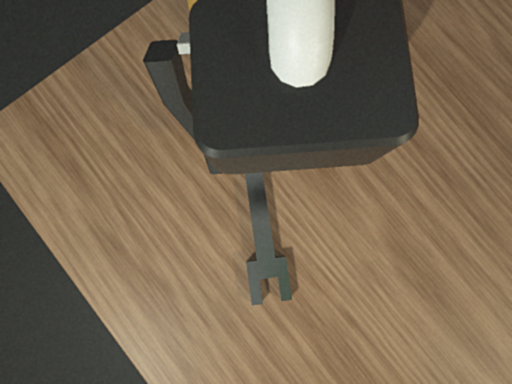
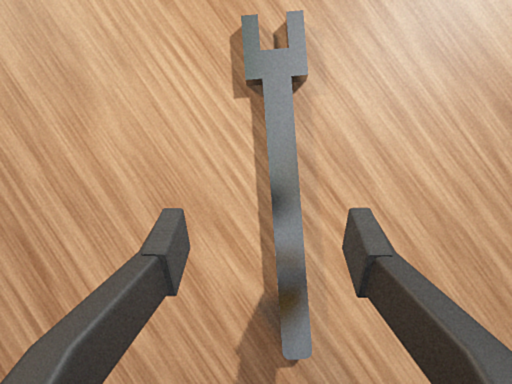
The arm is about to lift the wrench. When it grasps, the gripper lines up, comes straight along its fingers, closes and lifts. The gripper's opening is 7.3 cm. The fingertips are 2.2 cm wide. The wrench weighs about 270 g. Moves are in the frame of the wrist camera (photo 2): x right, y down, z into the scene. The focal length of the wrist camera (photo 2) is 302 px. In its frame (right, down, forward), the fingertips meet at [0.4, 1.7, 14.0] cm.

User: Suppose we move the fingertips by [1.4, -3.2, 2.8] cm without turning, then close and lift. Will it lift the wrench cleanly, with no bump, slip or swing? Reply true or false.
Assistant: true

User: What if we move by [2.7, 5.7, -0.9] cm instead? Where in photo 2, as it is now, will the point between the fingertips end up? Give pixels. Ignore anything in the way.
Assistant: [327, 363]

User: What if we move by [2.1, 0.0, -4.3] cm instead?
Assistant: [335, 245]

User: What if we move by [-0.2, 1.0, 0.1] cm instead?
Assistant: [260, 250]
